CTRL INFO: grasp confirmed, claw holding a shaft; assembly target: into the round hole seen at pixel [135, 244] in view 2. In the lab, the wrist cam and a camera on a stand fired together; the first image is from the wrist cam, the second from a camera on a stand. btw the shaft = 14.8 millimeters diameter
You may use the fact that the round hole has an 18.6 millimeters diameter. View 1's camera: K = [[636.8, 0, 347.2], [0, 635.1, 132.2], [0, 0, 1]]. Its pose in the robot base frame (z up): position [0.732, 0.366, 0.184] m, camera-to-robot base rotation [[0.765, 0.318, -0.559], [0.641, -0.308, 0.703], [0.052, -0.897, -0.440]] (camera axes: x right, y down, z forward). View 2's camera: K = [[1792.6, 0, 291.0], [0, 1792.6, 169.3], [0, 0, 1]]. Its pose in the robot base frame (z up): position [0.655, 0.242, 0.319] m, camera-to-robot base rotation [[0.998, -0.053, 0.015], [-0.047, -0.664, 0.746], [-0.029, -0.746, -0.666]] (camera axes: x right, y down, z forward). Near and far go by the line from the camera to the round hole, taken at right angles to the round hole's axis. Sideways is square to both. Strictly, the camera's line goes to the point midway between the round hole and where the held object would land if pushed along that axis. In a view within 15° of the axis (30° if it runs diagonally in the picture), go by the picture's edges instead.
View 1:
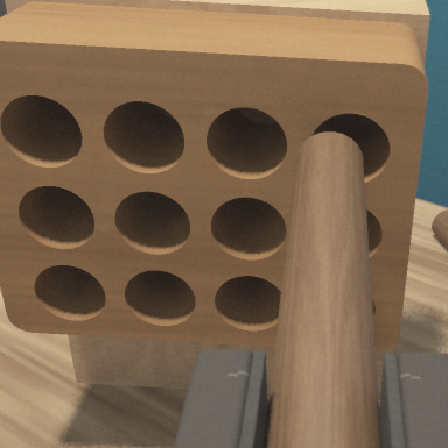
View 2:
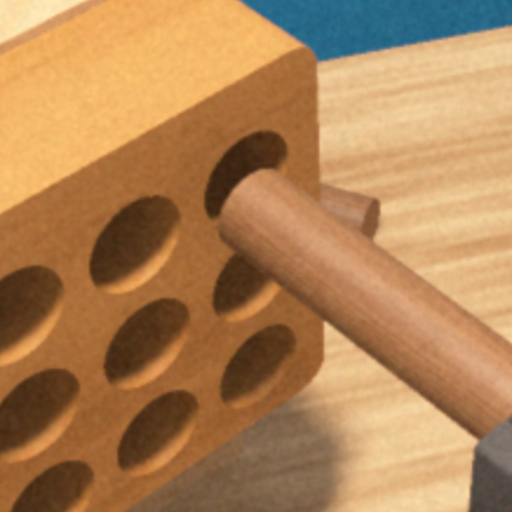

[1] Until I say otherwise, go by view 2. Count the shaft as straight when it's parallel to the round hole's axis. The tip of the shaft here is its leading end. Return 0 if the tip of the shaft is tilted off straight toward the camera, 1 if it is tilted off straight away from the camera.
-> 0

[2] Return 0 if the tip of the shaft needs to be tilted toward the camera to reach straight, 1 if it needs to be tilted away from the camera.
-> 1

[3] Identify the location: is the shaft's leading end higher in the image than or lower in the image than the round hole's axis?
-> higher

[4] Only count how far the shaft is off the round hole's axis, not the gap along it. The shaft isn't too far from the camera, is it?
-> Yes, it is.

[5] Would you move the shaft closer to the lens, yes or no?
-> Yes

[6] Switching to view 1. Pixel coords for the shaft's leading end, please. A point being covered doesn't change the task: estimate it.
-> (329, 161)

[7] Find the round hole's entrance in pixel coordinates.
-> (246, 144)

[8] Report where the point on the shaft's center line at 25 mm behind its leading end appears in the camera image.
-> (328, 230)

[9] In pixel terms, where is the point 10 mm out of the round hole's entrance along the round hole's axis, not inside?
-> (239, 165)

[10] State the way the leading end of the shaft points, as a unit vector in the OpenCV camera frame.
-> [-0.01, -0.48, 0.88]

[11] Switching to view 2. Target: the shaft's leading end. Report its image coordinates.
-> (250, 207)

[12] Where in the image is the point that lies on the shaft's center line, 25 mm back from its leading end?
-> (357, 287)

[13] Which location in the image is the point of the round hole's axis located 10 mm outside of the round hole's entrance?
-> (173, 276)

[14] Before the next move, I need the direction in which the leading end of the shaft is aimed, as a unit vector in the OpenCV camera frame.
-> [-0.69, -0.50, 0.53]

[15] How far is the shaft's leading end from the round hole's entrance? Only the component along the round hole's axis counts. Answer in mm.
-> 6.1 mm

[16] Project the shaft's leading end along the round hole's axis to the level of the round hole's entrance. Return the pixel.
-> (227, 189)

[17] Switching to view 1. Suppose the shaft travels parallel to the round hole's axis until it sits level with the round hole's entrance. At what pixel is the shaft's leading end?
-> (331, 148)

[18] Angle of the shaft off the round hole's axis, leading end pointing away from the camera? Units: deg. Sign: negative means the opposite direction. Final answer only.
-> -2

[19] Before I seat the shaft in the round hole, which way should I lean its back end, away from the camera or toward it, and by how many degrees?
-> Toward the camera, by 2 degrees.

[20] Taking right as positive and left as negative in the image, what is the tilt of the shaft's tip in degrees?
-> -3°
